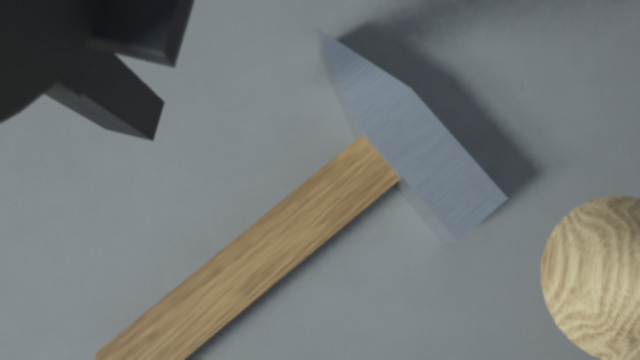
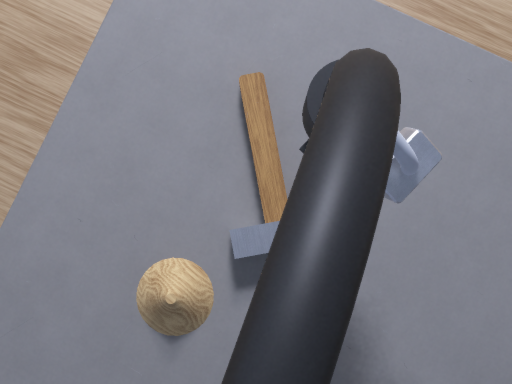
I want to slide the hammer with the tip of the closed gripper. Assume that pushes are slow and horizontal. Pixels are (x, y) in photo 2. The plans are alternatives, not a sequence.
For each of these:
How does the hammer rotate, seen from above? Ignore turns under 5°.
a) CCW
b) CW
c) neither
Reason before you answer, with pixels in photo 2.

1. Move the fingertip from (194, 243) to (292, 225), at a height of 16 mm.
Center of mass: (275, 229)
Looking along the push, its line passes 1 mm left of the center of mass.
That leaves almost no lever to turn it.
Answer: c

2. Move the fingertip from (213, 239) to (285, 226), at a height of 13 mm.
Center of mass: (275, 229)
Looking along the push, its line passes 1 mm left of the center of mass.
That leaves almost no lever to turn it.
Answer: c
